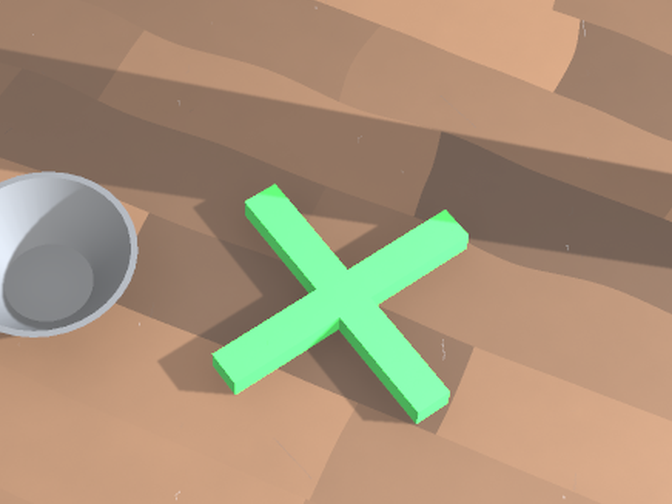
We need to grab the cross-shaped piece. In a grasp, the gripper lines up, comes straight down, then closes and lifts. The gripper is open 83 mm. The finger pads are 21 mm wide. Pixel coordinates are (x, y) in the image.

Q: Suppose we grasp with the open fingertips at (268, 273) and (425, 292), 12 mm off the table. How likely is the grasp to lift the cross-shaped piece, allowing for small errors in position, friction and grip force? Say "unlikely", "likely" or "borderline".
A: borderline
